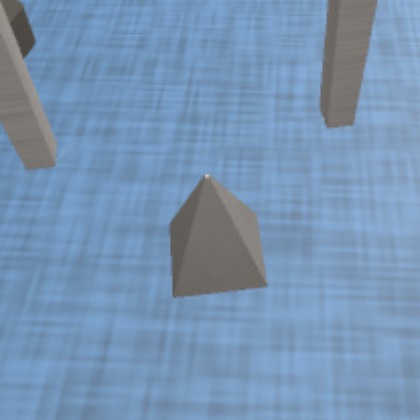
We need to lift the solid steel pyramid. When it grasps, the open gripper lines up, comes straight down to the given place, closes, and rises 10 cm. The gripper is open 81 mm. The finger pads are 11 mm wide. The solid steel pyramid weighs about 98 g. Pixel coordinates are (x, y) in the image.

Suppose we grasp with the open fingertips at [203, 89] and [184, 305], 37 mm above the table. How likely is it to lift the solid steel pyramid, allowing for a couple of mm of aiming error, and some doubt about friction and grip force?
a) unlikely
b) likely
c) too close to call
c
